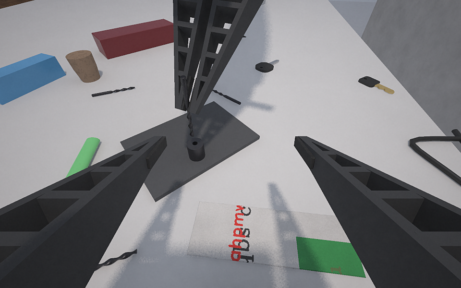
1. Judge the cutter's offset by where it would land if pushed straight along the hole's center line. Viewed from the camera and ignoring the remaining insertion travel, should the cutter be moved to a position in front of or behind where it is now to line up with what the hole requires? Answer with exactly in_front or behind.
behind
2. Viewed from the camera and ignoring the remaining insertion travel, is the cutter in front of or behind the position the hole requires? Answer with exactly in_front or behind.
in_front
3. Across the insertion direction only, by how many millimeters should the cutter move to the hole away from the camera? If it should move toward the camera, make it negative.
+2 mm
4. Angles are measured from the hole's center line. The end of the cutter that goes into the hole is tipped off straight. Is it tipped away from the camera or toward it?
away
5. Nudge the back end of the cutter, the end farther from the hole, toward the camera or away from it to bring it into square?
Away from it
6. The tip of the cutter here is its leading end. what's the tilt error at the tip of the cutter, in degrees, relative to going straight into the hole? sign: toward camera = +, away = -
-3°
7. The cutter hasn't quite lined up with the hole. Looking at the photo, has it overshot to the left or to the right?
It has overshot to the left.
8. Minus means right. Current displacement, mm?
1 mm
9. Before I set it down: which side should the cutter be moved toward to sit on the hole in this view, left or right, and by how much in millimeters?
Right, 1 millimeter
